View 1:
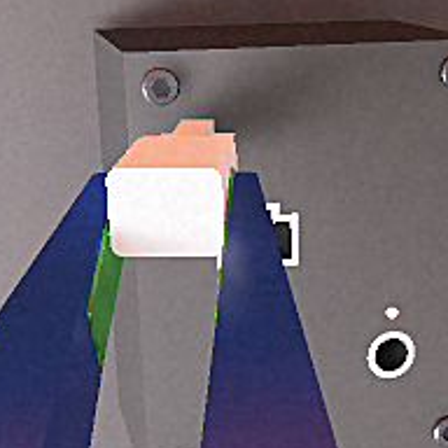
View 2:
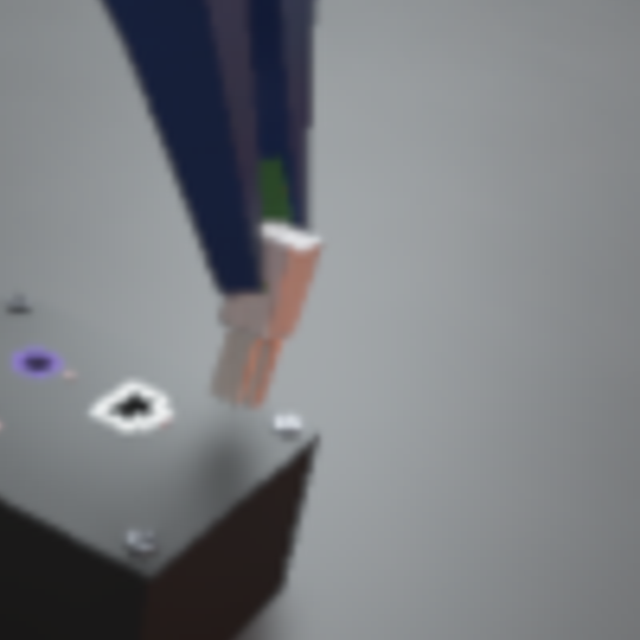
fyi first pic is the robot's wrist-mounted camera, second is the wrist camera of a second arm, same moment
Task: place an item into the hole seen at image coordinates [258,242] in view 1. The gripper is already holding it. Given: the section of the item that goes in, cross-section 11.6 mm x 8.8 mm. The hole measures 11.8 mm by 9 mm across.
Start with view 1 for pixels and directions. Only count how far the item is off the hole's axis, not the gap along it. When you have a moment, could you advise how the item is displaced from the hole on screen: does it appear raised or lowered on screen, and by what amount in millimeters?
Raised, 17.4 mm

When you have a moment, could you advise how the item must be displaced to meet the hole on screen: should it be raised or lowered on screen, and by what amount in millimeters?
Lowered, 17.4 mm

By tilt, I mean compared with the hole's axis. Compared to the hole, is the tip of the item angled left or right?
Right.

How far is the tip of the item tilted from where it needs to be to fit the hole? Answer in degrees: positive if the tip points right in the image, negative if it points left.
+18°

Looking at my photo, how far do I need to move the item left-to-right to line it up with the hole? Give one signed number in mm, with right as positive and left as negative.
+10.7 mm

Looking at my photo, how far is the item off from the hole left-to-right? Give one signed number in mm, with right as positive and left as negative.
-10.7 mm

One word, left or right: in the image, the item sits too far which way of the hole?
left
